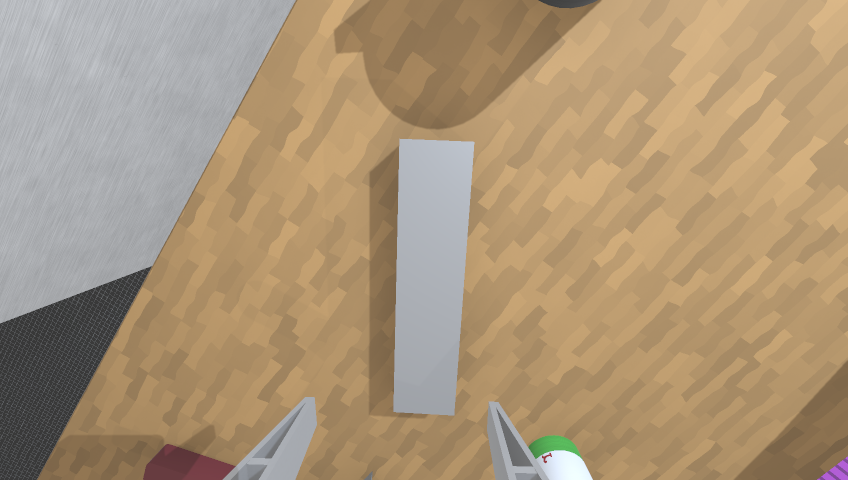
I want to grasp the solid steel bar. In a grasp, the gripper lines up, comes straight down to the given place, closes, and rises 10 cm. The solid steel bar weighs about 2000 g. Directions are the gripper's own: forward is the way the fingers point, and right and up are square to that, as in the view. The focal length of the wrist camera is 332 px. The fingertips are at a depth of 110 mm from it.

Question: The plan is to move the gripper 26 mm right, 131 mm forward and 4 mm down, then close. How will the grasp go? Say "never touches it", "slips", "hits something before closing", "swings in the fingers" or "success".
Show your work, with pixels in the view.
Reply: Open fingertips: (415, 281) and (495, 282)
Their height above the table: 13 mm
Way in: a finger hits the solid steel bar at (409, 297).
Answer: hits something before closing
